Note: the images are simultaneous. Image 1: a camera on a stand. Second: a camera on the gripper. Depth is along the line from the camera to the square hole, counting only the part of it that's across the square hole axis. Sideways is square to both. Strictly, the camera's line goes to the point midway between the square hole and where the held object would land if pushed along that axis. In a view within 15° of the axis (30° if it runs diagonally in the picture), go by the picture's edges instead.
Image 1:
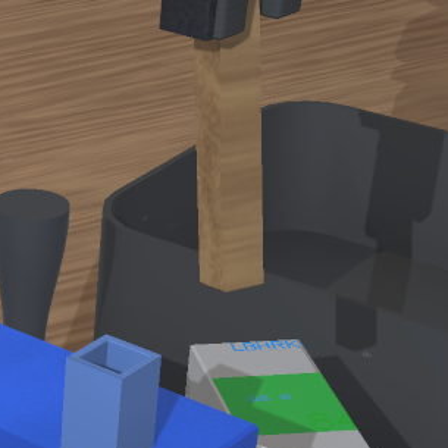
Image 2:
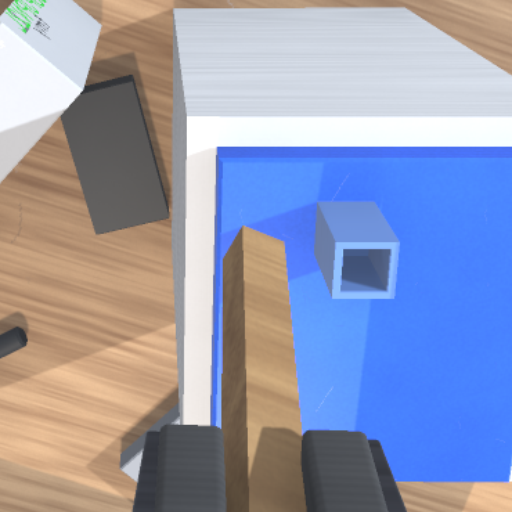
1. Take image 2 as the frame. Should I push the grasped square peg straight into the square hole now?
No. Tilt the grasped square peg's tail end 8° to the right and 8° toward the viewer, pivoting on its tip. Twist it 23° anticlockwise, as seen from its tail end. Move the grasped square peg 17 mm to the right and 16 mm away from the viewer. Then slide it straight in.
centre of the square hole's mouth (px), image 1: [113, 356]
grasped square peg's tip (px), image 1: [231, 284]
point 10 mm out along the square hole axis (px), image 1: [117, 305]
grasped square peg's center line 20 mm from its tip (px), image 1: [229, 173]
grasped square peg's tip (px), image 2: [253, 249]
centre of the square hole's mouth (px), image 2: [365, 270]
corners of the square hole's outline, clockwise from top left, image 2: [343, 249], [390, 249], [386, 291], [340, 291]
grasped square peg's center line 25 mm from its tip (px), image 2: [257, 349]
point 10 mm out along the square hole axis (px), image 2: [378, 297]
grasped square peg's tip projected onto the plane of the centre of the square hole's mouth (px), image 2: [248, 227]
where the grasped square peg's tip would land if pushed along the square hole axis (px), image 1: [226, 328]
